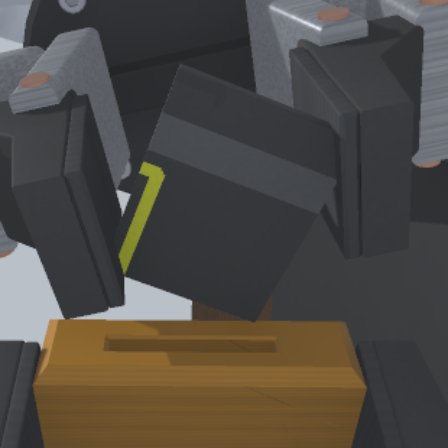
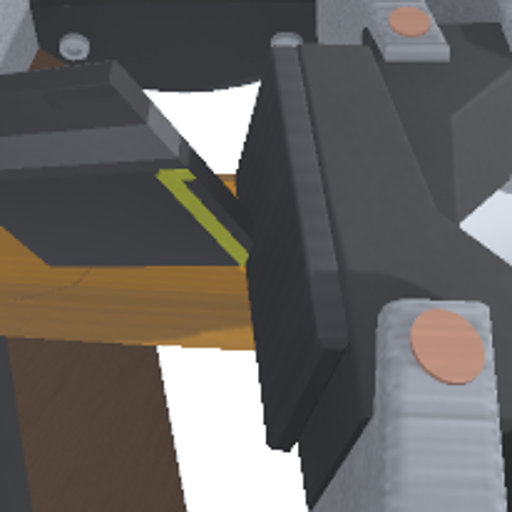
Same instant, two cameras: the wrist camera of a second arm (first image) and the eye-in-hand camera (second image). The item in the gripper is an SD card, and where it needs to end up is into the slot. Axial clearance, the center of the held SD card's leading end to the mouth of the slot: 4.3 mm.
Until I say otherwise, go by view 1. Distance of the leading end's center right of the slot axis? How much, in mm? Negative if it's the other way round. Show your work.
Leading end at [179, 292], slot at [191, 343]
Gap along the axis ≈ 4.3 mm
Pushed straight in, it lands at [179, 313]
Its miss has a component of 12.6 px left
Scale that way ≈ 6.74 px/mm
Offset = 12.6 / 6.74 = 1.9 mm
Final answer: -1.9
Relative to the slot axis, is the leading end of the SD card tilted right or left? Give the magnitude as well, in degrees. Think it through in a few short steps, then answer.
Leading end at [179, 292]
30 mm back along its center line: [264, 115]
If it were straight, that would be at [181, 104]
The difference has a component of 84.0 px right
At about 8.18 px/mm, that's 84.0 / 8.18 = 10.3 mm
Its tail end leans asin(10.3 / 30) = 20° that way, so its leading end points left
Final answer: left, 20°
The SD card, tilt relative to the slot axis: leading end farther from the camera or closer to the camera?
closer
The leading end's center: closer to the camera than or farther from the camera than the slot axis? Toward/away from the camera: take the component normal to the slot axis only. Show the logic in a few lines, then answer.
View 1: leading end at [179, 292], slot at [191, 343]
View 2: leading end at [158, 256], slot at [148, 216]
Let g be the gap along the axis, d the offset away from view 1's camera, and s the offset to the right in view 1
s ≈ -1.9 mm
In view 1 it looks 7.4 mm out along the axis: 0.7 g + 0.71 d + 0.01 s = 7.4
In view 2 it looks -3.7 mm out along the axis: 0.46 g - 0.85 d + 0.24 s = -3.7
Solving: g = 4.3 mm, d = 6.2 mm
Final answer: farther
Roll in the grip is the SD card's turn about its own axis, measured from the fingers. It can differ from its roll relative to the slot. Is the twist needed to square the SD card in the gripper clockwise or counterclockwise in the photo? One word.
counterclockwise
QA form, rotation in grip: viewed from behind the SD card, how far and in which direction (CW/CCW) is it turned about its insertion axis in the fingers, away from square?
12° CW
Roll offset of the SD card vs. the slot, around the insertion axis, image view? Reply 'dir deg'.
cw 6
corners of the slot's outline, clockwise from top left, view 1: [108, 336], [275, 338], [277, 350], [106, 349]
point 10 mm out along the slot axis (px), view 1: [193, 290]
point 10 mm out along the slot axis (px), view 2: [137, 166]
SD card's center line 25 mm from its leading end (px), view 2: [26, 129]
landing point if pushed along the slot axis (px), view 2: [162, 276]
